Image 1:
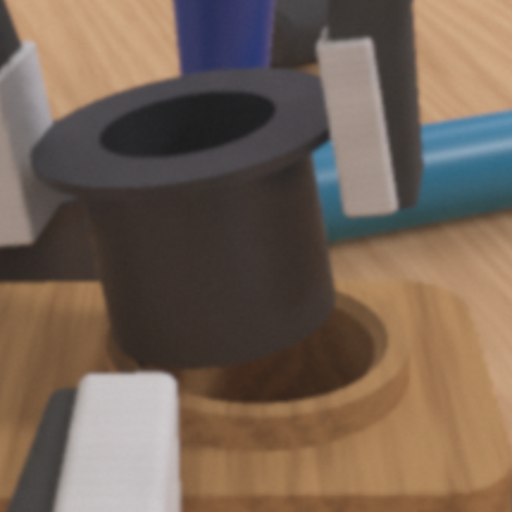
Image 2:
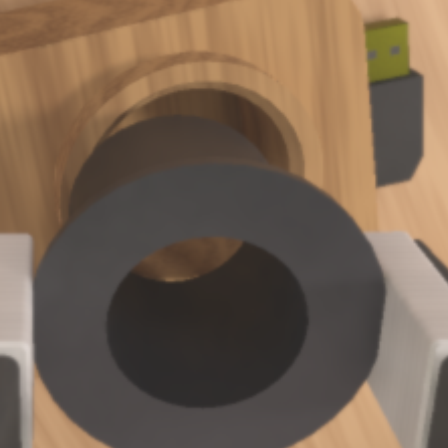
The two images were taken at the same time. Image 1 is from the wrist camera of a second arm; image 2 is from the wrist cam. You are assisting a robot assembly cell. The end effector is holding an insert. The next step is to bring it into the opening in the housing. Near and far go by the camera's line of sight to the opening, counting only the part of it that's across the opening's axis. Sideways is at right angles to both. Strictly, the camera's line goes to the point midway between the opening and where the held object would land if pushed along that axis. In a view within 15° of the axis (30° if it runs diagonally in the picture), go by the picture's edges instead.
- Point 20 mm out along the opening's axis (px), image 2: [236, 247]
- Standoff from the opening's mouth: 4.5 mm
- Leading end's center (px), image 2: [173, 211]
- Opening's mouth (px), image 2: [194, 191]
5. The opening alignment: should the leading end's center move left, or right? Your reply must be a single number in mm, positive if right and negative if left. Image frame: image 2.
5.1
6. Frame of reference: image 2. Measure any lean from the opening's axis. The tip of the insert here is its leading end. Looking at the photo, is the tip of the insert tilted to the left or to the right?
To the right.
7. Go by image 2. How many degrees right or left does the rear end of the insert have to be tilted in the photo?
8.2° right.
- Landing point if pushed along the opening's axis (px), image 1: [224, 336]
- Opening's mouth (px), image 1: [257, 335]
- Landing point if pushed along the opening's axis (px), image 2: [165, 200]
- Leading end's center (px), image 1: [223, 311]
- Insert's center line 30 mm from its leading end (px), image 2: [203, 313]
